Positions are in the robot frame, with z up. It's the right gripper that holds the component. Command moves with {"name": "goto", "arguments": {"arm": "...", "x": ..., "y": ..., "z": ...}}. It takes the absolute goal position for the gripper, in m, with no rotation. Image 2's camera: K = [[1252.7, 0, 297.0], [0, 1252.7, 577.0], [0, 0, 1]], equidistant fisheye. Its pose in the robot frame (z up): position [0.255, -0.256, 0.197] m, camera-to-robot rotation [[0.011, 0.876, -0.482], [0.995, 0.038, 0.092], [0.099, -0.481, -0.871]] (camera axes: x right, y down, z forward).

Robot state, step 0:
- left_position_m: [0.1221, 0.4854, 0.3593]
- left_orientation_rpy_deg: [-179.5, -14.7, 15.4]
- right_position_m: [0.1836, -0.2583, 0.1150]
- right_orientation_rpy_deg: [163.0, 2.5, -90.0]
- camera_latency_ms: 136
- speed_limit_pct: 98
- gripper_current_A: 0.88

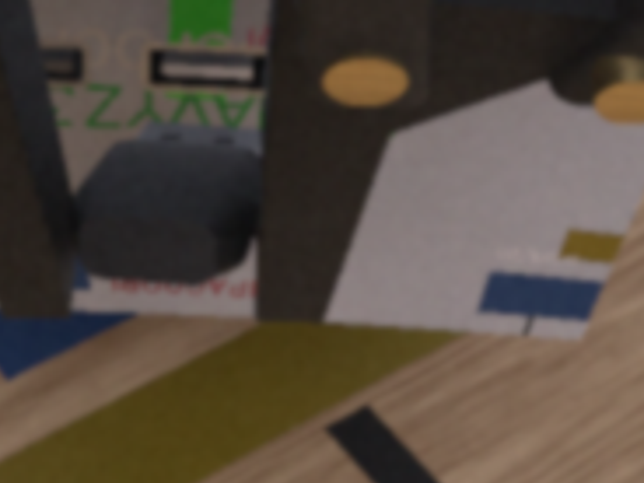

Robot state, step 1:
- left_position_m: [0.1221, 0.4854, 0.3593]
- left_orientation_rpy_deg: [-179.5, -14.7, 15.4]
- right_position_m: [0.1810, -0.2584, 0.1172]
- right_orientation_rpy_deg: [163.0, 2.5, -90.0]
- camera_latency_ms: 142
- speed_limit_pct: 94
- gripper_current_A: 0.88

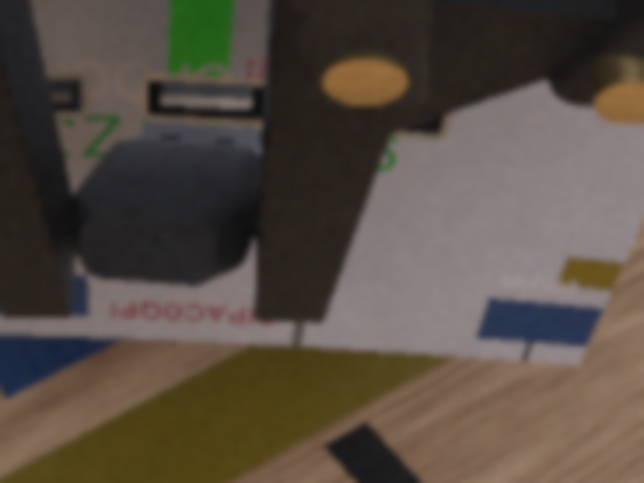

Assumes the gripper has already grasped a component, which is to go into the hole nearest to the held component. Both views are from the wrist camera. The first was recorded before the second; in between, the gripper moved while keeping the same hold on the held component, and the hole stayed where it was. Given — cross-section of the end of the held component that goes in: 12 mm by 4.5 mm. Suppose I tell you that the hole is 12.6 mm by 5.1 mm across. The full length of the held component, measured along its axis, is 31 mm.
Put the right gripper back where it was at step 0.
{"name": "goto", "arguments": {"arm": "right", "x": 0.1836, "y": -0.2583, "z": 0.1150}}

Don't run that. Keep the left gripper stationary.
{"name": "goto", "arguments": {"arm": "left", "x": 0.1221, "y": 0.4854, "z": 0.3593}}
